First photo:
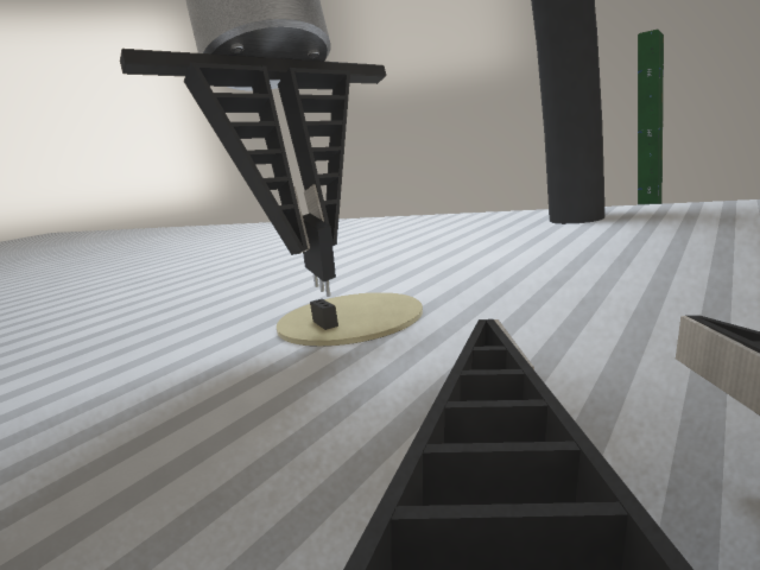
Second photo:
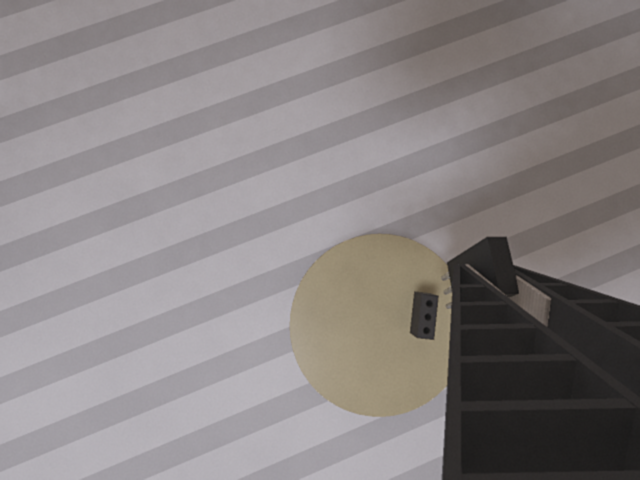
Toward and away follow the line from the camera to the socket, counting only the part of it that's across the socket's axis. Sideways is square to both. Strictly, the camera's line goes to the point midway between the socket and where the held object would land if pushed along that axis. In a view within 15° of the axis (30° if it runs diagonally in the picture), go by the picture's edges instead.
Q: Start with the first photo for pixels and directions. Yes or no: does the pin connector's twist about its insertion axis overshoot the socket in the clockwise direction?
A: No

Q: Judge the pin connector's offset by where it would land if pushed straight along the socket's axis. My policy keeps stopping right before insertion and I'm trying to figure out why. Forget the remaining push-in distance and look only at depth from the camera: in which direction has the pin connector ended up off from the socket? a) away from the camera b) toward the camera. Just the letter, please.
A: b

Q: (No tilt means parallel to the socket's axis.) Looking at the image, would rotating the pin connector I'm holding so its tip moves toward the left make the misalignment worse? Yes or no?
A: Yes

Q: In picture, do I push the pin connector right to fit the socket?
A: No

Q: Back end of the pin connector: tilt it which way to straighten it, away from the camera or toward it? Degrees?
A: Away from the camera, 19°

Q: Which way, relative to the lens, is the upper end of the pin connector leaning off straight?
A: Toward the lens

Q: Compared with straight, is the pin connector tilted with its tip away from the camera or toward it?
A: It's tilted with its tip away from the camera.
